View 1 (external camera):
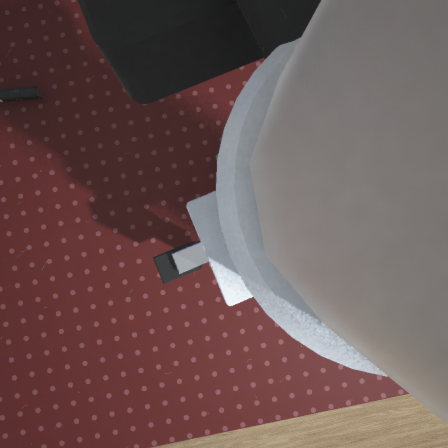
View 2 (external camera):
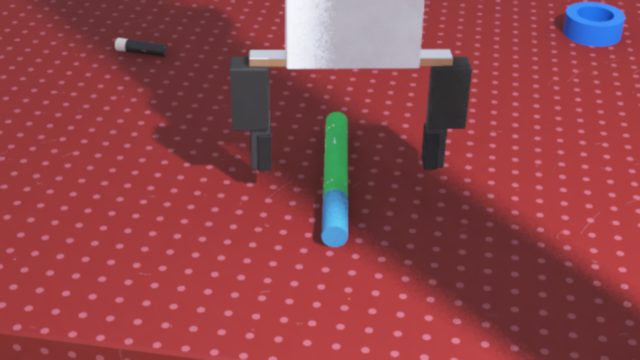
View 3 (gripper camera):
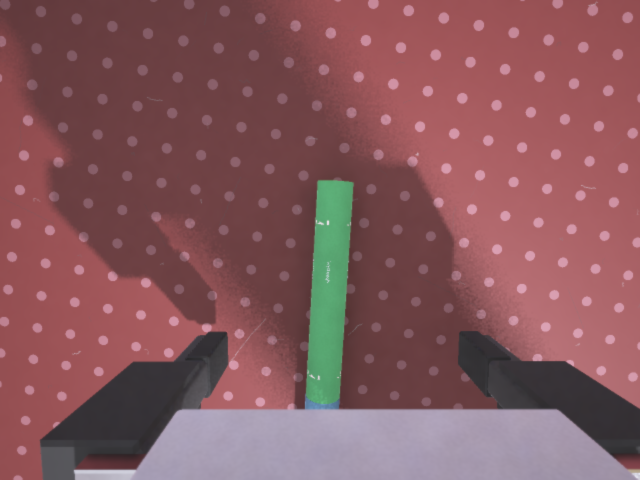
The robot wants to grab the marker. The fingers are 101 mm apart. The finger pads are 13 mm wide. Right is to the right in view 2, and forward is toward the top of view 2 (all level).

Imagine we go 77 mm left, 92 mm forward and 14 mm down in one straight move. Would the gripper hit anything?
Yes
